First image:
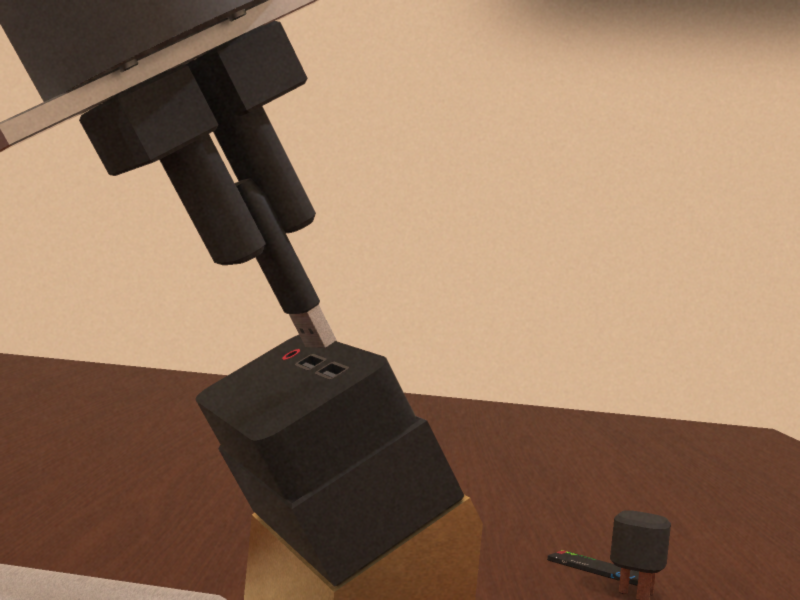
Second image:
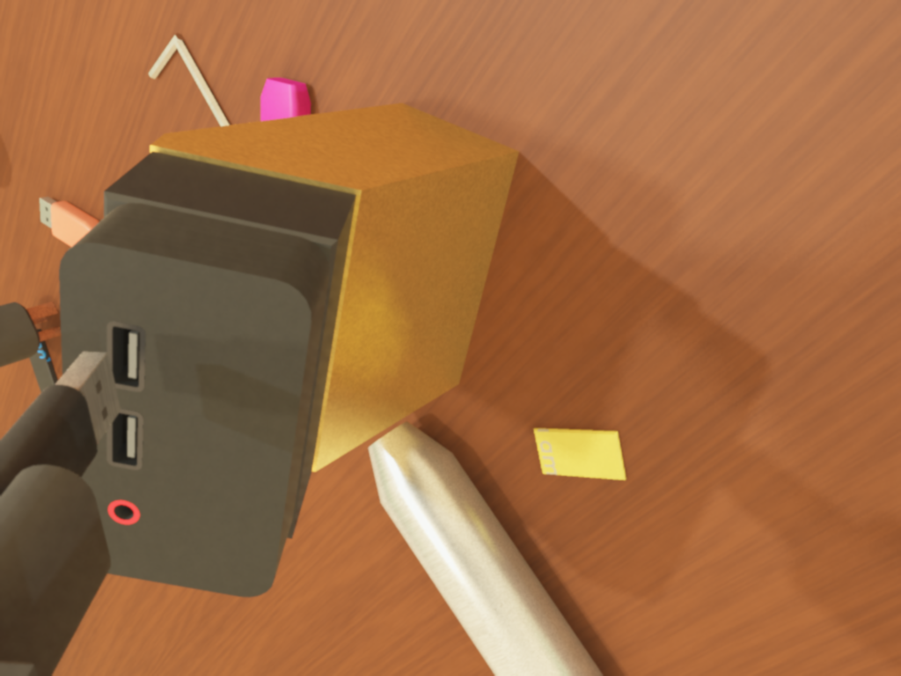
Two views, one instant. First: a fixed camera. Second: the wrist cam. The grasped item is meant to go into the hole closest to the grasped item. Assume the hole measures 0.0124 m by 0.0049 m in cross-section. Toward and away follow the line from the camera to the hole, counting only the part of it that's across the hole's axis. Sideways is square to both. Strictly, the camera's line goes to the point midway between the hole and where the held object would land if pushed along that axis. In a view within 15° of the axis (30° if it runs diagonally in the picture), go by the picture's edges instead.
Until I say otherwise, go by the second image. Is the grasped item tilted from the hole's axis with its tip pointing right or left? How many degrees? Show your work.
Tip at (102, 381)
20 mm back along its center line: (47, 453)
If it were straight, that would be at (47, 453)
The difference has a component of 0.0 px left
At about 6.98 px/mm, that's 0.0 / 6.98 = 0.0 mm
Its rear end leans asin(0.0 / 20) = 0° that way
Answer: 0°
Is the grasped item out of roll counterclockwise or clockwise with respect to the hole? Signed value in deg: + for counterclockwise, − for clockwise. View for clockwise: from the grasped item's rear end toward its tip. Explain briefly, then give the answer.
Across its tip, its midline runs from (89, 380) to (115, 381)
Matched to the hole, that would run from (89, 378) to (115, 383)
So it's rolled about 11° counterclockwise
Answer: 11
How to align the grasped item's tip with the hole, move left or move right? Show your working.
Tip at (102, 381), hole at (126, 357)
Gap along the axis ≈ 8.4 mm
Pushed straight in, it lands at (121, 356)
Its miss has a component of 4.4 px left
Scale that way ≈ 5.78 px/mm
Offset = 4.4 / 5.78 = 0.8 mm
Answer: Right
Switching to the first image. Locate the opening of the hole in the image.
(331, 370)
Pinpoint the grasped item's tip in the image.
(321, 344)
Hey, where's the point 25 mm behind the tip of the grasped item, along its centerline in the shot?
(281, 267)
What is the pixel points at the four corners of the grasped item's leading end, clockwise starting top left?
(305, 347), (317, 339), (337, 340), (325, 348)
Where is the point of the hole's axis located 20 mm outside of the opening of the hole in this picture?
(300, 310)
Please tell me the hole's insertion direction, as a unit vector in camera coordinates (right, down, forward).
[0.42, 0.87, 0.26]
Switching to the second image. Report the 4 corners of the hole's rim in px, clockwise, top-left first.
(112, 325), (140, 331), (138, 387), (112, 382)
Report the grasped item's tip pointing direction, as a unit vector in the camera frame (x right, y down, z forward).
[0.03, -0.49, 0.87]
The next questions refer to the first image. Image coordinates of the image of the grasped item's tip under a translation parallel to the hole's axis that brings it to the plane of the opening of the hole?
(334, 369)
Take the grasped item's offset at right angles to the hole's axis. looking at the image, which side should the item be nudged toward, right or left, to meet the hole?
left
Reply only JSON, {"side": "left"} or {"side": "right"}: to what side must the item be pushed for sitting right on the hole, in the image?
{"side": "left"}
